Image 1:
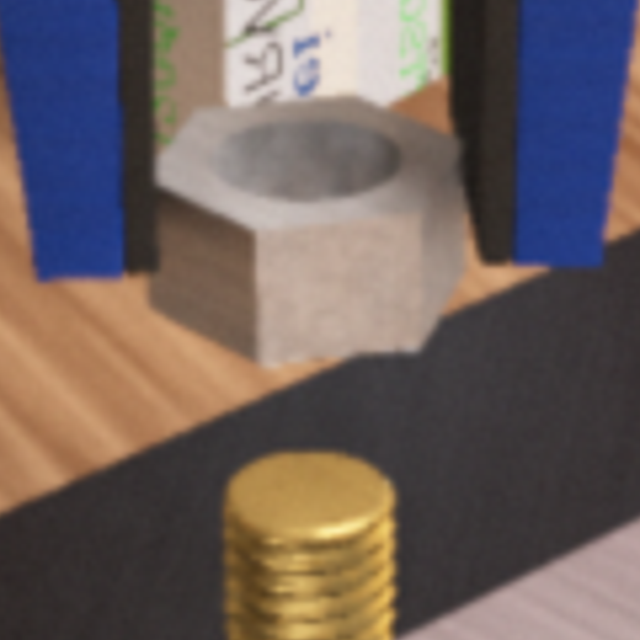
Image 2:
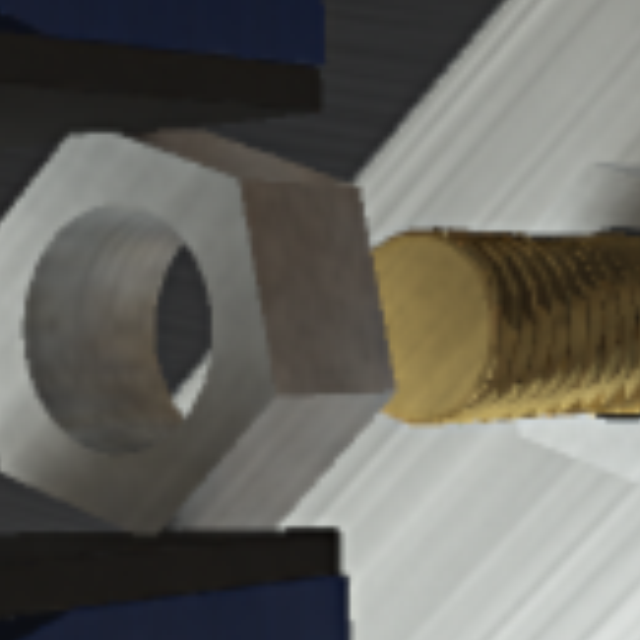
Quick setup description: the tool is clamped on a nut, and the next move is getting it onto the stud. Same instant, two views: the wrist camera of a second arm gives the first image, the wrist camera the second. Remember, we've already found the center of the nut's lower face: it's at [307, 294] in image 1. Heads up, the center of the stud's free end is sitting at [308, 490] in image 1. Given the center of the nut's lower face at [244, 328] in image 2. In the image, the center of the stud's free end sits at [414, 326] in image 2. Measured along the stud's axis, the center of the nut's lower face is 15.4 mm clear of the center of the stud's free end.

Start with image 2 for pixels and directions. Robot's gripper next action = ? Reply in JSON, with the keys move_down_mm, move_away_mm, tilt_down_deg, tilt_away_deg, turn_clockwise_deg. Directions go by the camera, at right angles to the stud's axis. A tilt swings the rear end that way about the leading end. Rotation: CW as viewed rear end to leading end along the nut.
{"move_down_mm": 0.0, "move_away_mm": 0.0, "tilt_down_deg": 0, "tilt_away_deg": 0, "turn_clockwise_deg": 0}
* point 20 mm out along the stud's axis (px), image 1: [307, 234]
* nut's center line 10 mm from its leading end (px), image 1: [306, 162]
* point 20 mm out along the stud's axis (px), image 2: [189, 329]
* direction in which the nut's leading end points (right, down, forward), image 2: [0.51, 0.00, 0.86]
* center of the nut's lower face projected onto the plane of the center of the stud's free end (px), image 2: [414, 326]
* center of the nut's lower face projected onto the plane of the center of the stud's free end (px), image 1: [308, 490]
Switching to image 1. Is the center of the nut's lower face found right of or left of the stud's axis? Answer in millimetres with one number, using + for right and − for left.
0.0
